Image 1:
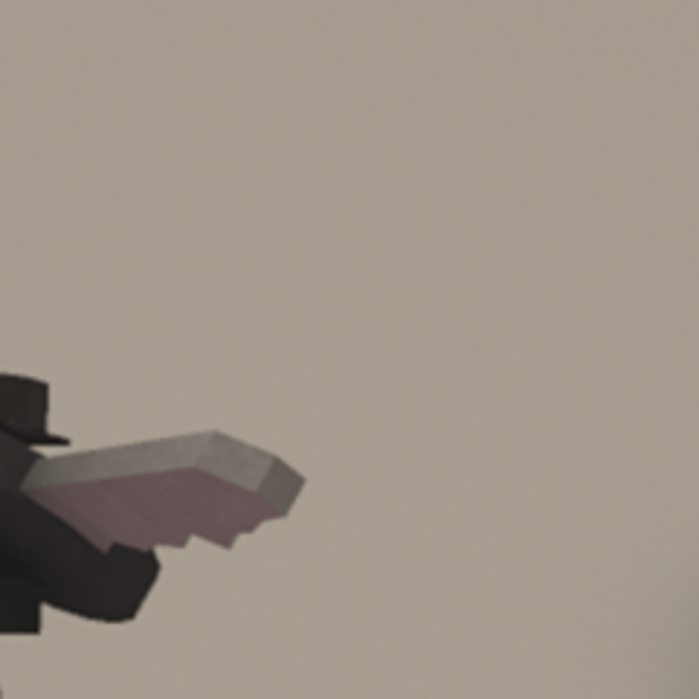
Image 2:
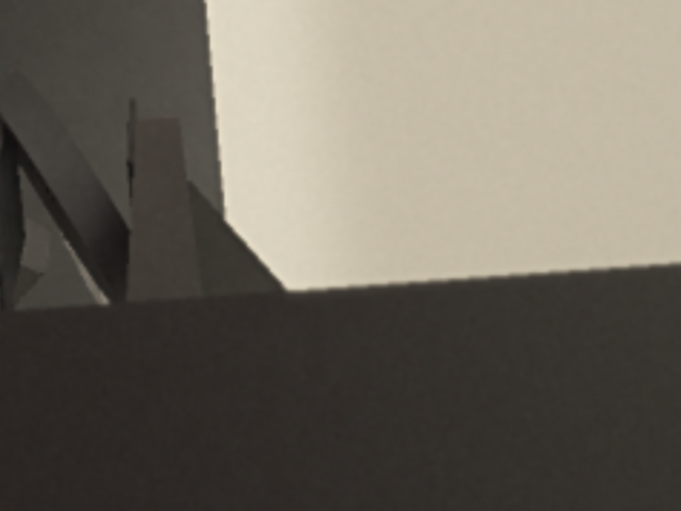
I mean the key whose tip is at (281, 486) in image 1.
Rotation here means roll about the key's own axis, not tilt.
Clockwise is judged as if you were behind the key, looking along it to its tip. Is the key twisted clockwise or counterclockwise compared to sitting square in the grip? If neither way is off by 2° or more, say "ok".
counterclockwise
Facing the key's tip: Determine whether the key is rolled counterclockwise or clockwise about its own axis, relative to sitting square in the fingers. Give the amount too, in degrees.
31° clockwise
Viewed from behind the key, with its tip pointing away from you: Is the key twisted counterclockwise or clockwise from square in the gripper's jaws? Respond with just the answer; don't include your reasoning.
counterclockwise
